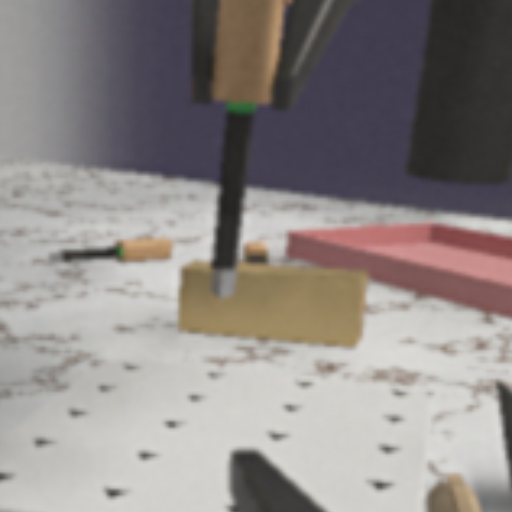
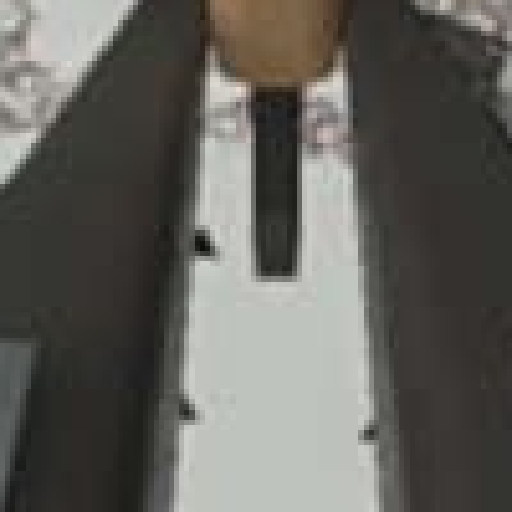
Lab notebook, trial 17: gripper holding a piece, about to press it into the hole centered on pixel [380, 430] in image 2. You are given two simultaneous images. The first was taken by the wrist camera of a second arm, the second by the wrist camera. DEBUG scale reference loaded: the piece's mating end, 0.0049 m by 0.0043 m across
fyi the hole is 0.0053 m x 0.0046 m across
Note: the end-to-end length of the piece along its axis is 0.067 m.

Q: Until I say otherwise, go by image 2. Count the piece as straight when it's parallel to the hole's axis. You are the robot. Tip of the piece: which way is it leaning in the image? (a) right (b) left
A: a

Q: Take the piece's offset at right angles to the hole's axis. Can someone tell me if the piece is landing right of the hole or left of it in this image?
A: It's landing left of it.

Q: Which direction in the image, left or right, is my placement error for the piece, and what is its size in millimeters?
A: Left, 15 mm

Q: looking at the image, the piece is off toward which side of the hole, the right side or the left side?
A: the left side

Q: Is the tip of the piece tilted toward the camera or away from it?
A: toward
